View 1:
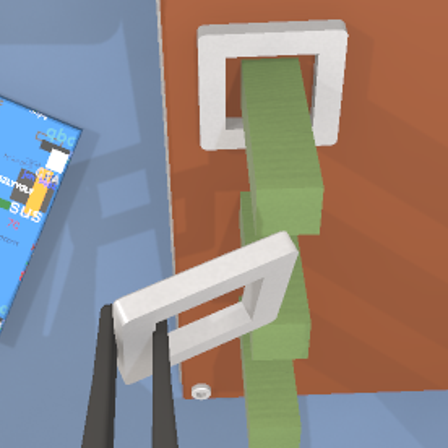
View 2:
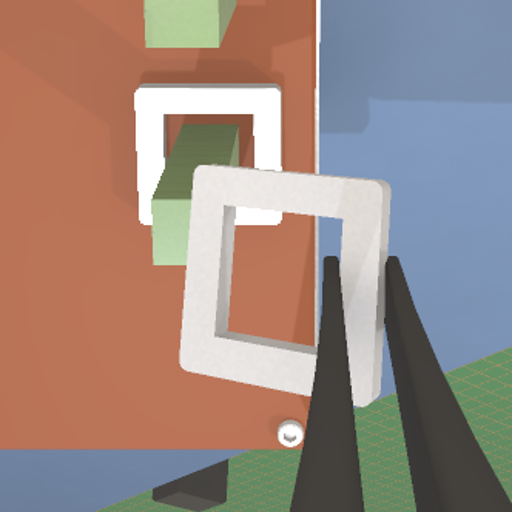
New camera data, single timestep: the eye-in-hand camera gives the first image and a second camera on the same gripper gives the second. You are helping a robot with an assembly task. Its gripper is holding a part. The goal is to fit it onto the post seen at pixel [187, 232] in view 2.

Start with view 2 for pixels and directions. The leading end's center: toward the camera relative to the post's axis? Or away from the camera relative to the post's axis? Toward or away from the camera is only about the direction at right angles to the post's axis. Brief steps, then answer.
View 2: leading end at (288, 275), post at (187, 232)
View 1: leading end at (196, 301), post at (288, 212)
Let g be the gap along the axis, d the offset away from view 2's camera, and s the offset to the right in view 2
s ≈ 16.7 mm
In view 2 it looks 2.0 mm out along the axis: 0.44 g + 0.89 d - 0.11 s = 2.0
In view 1 it looks 12.4 mm out along the axis: 0.71 g - 0.68 d - 0.22 s = 12.4
Solving: g = 18.2 mm, d = -4.7 mm
=> toward

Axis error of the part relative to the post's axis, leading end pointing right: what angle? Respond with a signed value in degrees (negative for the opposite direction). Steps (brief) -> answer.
Leading end at (288, 275)
10 mm back along its center line: (258, 285)
If it were straight, that would be at (288, 310)
The difference has a component of 32.5 px left
At about 7.36 px/mm, that's 32.5 / 7.36 = 4.4 mm
Its tail end leans asin(4.4 / 10) = 26° that way, so its leading end points right
=> +26

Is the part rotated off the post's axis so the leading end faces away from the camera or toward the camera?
away

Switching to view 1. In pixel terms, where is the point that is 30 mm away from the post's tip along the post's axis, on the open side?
(309, 346)

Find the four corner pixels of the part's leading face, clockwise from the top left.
(111, 300), (287, 227), (265, 301), (116, 366)

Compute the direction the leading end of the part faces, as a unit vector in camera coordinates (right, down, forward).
[-0.42, -0.79, 0.45]

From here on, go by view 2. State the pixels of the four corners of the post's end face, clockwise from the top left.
(150, 199), (222, 199), (223, 265), (153, 265)

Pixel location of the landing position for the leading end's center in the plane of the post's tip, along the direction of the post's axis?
(290, 222)

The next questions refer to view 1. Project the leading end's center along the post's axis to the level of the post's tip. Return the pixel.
(193, 223)

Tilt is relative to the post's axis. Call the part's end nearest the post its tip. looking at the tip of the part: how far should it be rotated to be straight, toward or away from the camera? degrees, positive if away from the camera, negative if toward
+21°

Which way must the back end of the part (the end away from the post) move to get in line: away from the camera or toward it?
Toward it

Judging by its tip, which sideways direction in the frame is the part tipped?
Left

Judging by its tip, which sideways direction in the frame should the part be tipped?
Right

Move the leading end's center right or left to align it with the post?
right

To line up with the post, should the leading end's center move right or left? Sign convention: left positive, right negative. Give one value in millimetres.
-17.3
